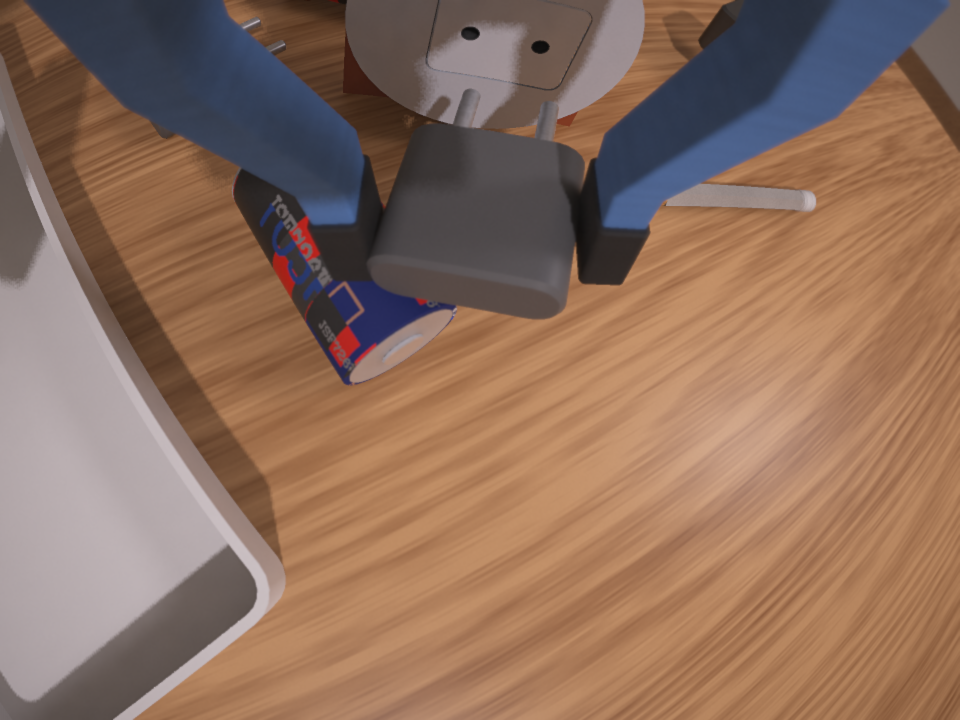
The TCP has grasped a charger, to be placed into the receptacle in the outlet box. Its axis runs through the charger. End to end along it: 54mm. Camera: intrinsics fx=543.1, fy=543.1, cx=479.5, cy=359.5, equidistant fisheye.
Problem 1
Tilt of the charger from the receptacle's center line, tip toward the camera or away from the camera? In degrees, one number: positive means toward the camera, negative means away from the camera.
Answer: -3
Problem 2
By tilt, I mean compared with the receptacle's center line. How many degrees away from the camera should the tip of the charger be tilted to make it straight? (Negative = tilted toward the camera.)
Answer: -3°
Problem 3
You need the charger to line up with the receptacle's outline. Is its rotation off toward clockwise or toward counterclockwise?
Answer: It's off toward counterclockwise.
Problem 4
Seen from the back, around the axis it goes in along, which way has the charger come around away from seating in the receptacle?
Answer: Counterclockwise
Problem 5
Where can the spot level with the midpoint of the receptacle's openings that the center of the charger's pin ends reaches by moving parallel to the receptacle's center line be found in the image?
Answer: (509, 43)
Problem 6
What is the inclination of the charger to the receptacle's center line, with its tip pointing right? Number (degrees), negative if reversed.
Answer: +10
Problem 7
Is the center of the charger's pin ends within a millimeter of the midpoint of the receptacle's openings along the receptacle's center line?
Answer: no
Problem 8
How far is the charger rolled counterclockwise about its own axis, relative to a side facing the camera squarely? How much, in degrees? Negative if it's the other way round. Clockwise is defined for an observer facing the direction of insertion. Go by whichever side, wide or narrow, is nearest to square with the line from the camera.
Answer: +7
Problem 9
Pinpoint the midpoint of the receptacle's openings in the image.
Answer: (505, 40)
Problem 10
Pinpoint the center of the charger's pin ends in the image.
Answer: (511, 99)
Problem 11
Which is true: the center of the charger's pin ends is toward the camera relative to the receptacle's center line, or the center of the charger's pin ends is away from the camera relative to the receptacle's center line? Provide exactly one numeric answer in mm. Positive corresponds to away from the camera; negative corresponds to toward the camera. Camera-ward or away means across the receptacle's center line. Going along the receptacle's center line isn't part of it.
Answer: +1
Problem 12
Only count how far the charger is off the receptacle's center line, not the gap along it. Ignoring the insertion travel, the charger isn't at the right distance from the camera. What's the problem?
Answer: It's too far from the camera.
